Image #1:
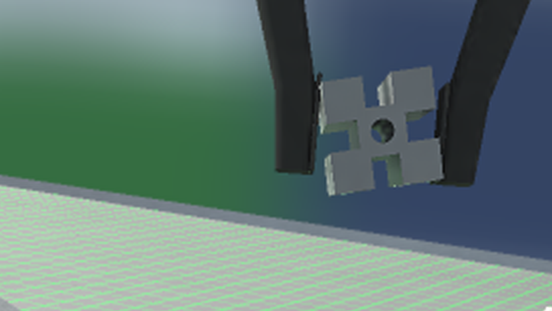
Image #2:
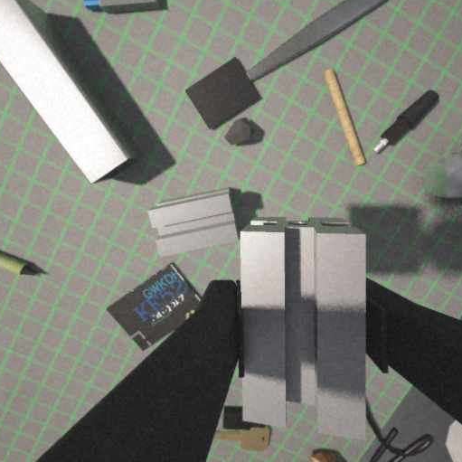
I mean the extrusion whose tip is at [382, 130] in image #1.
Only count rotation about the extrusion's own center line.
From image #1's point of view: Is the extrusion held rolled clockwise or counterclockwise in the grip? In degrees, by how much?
Counterclockwise, 12°
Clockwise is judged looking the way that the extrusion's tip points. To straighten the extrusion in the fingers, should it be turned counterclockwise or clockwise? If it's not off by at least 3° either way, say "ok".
Counterclockwise
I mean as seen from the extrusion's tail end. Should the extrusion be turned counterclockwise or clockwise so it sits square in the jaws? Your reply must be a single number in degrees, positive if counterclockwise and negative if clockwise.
12
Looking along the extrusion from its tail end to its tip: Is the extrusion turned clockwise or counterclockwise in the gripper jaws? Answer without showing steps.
Clockwise
